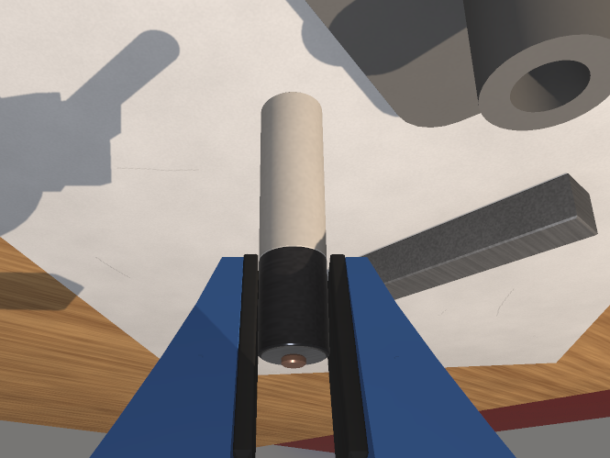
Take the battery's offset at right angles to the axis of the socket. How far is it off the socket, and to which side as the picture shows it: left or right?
41.7 mm to the left
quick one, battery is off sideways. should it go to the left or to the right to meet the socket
to the right
